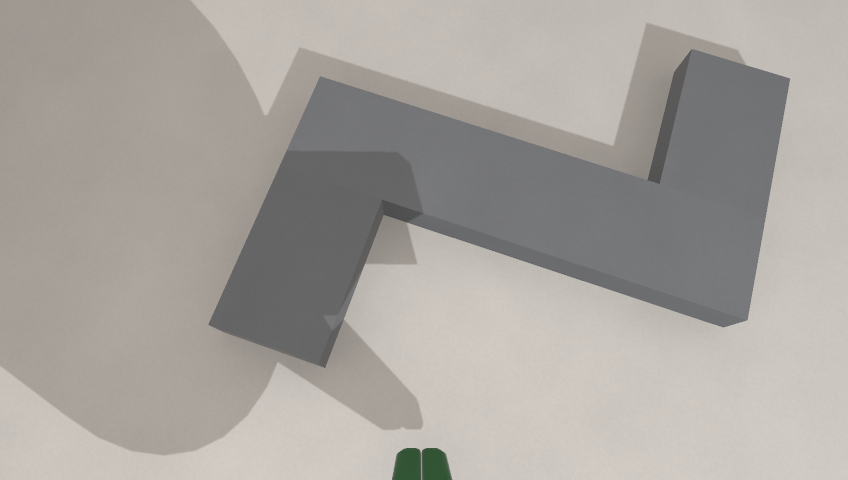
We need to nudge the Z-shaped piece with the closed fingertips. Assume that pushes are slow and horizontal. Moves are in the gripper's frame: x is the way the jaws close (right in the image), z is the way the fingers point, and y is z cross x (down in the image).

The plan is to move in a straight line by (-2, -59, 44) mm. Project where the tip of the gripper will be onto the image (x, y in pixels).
(413, 160)

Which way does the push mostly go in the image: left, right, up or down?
up

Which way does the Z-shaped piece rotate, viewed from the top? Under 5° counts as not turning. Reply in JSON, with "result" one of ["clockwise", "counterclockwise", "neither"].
{"result": "clockwise"}
